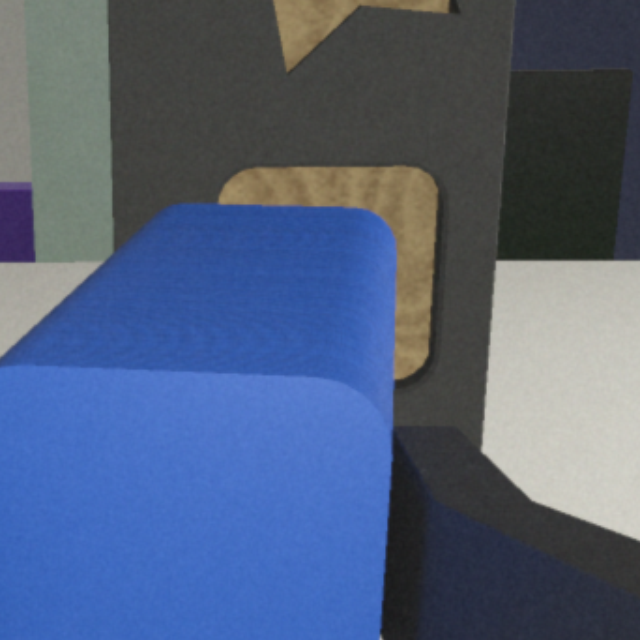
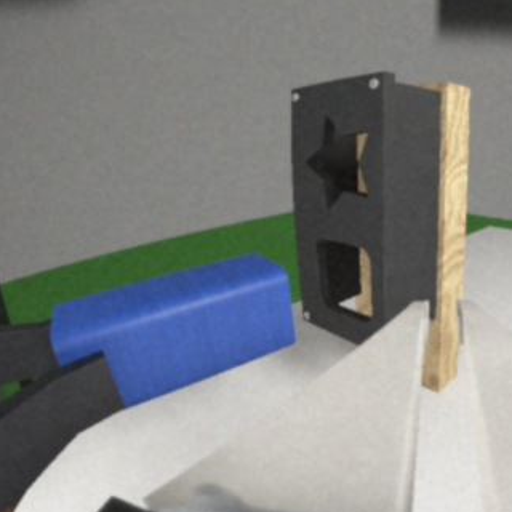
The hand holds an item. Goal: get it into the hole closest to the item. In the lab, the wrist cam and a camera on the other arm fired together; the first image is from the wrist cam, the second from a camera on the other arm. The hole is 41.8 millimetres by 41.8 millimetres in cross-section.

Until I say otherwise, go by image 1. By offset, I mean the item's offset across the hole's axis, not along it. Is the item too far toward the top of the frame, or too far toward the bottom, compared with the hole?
Too far toward the bottom

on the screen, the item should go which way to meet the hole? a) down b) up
b

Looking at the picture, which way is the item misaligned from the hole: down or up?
Down

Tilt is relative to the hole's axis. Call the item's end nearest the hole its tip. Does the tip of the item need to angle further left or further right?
Further left

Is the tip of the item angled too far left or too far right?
Too far right

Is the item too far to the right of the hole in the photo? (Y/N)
N

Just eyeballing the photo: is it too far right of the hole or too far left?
It's too far left.
